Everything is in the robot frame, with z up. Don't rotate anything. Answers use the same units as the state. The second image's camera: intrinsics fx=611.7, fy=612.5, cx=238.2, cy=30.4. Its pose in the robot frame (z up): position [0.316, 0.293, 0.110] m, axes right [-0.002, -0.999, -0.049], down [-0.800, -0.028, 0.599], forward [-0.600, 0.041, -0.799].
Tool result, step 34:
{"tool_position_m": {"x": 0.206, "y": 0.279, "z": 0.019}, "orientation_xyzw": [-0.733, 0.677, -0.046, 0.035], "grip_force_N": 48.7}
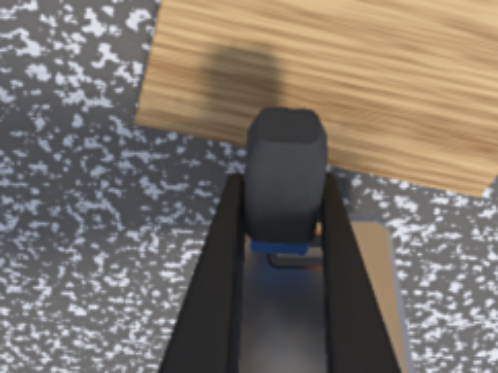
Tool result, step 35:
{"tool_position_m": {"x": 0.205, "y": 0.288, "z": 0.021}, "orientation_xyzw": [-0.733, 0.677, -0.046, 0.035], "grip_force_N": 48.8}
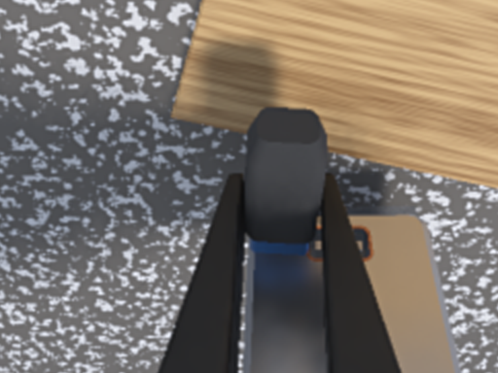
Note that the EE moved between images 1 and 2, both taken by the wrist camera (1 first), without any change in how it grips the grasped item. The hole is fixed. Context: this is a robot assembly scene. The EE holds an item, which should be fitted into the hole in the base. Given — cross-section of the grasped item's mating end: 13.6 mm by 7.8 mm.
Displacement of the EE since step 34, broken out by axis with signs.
{"x": -0.001, "y": 0.009, "z": 0.002}

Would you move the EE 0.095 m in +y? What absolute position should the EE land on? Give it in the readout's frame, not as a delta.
{"x": 0.205, "y": 0.383, "z": 0.021}

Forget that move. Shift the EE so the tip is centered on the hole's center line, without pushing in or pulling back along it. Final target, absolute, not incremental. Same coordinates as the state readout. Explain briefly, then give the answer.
Now at {"x": 0.205, "y": 0.288, "z": 0.021}
Move by {"x": 0.001, "y": -0.014, "z": 0.000}
x: 0.205 + 0.001 = 0.206
y: 0.288 - 0.014 = 0.274
z: 0.021 + 0.000 = 0.021
Answer: {"x": 0.206, "y": 0.274, "z": 0.021}

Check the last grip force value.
48.8 N
